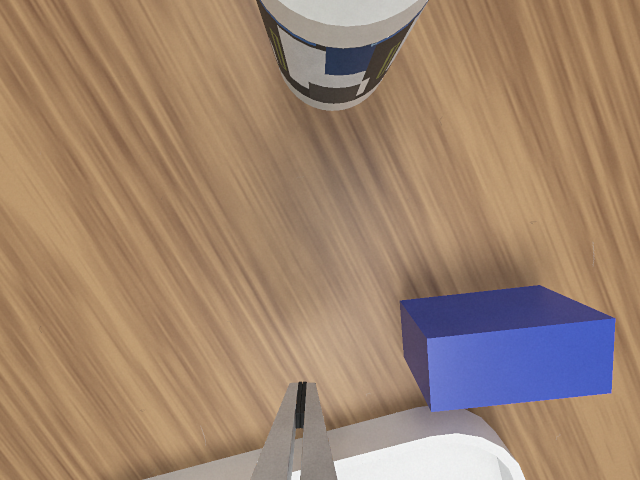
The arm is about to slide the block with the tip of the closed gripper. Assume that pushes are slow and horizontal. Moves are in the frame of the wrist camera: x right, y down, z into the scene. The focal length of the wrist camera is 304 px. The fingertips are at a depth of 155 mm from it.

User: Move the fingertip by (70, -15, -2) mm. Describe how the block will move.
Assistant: It slides along with almost no turn.
